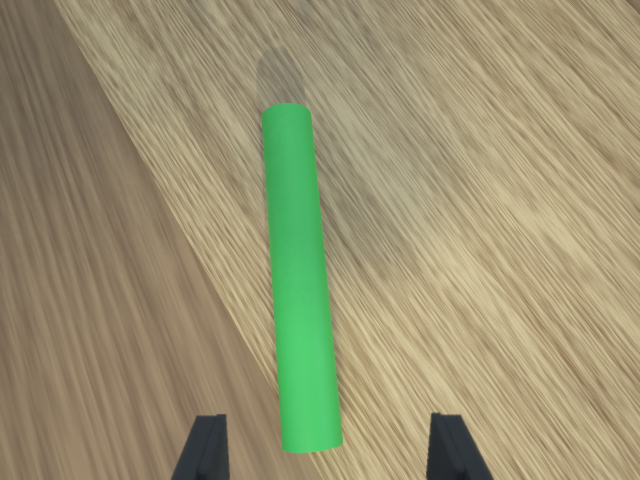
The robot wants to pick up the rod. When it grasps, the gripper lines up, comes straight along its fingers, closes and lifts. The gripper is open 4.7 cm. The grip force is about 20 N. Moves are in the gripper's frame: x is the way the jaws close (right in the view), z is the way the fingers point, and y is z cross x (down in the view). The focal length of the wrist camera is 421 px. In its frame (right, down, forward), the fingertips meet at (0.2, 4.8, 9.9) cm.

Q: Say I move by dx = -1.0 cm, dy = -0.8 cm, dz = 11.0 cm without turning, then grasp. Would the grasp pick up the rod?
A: Yes.
